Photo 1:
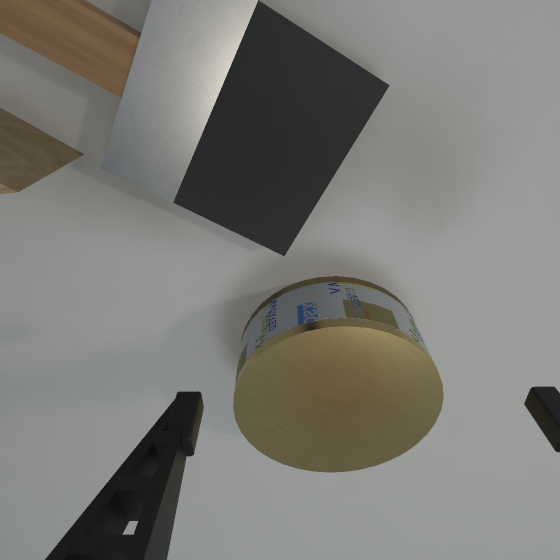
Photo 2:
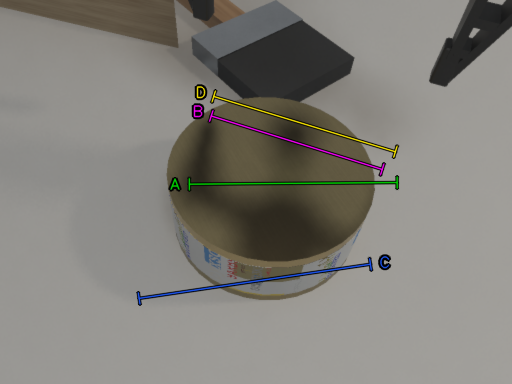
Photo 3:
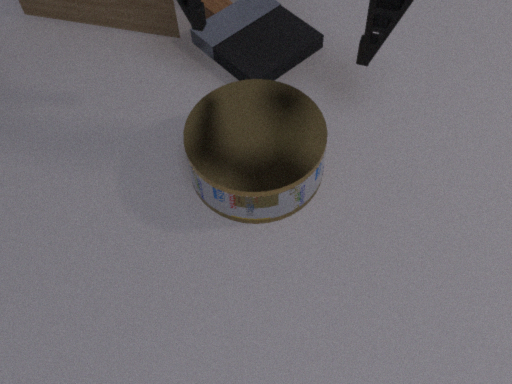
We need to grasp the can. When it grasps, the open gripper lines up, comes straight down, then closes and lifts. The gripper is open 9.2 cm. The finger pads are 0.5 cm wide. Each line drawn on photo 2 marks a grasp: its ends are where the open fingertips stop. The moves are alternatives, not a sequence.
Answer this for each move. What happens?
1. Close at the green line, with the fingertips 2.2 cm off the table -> A finger hits the can on the way in.
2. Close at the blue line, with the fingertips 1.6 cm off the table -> A finger catches its edge, and pushes it aside.
